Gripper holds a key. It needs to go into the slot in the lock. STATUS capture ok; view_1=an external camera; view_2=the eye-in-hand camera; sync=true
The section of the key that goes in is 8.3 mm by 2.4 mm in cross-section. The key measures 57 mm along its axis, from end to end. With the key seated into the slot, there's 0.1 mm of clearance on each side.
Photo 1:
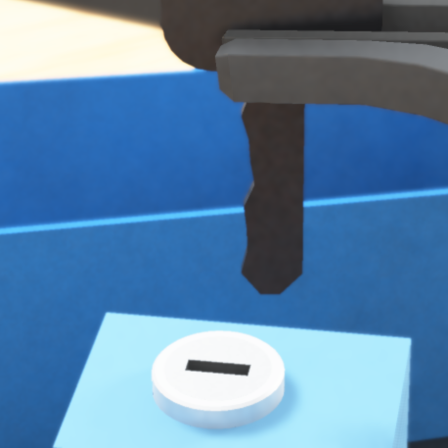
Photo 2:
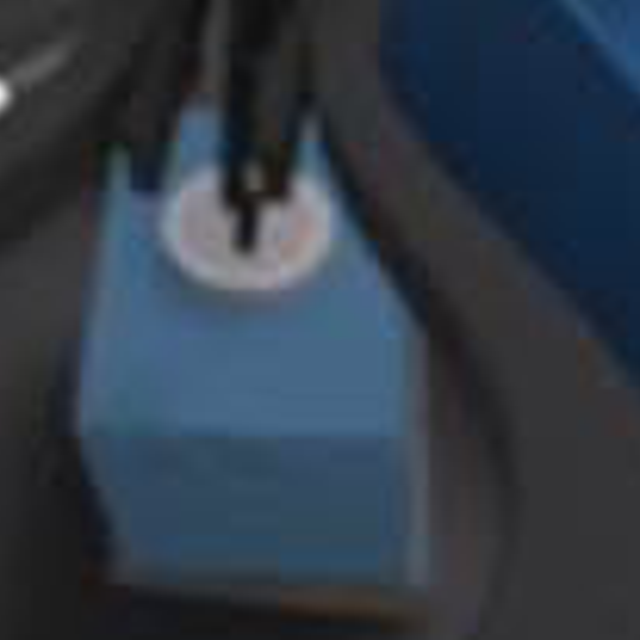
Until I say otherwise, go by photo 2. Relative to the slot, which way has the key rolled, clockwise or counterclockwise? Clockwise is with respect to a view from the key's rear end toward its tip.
Counterclockwise
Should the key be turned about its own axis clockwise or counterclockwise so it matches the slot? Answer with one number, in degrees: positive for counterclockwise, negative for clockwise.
-8.7
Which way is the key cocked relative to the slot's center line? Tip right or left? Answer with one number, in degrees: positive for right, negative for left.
-8.3
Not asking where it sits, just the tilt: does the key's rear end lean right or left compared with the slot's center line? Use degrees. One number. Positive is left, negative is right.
-8.3
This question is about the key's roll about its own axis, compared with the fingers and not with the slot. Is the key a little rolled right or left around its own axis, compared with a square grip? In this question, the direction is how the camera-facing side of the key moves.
Right
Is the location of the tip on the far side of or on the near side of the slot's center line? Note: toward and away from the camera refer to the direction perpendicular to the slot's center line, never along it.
Near side
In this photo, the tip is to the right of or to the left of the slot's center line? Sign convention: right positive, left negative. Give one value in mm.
-1.2
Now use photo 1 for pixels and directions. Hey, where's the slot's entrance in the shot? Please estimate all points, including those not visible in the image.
[218, 367]
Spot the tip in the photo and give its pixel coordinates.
[270, 290]
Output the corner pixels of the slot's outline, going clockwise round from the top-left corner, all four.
[188, 359], [251, 364], [248, 376], [184, 371]
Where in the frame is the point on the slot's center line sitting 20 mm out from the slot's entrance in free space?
[215, 240]
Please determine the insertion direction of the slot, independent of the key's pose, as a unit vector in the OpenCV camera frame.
[-0.01, 0.86, 0.52]
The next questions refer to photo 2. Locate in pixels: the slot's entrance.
[247, 222]
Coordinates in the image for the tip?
[230, 198]
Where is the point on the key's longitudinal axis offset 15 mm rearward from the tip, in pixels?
[238, 97]
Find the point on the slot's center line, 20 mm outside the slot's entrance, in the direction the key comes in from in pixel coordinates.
[227, 98]
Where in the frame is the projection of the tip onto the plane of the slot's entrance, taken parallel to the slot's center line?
[243, 275]
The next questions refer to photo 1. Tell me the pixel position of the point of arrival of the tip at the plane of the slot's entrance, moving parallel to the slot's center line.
[270, 372]
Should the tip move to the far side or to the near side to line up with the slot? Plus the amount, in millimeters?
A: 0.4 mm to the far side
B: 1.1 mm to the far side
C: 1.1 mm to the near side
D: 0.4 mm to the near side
B
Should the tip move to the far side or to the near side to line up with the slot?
Far side
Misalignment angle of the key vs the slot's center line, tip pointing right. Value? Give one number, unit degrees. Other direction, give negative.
-0.8
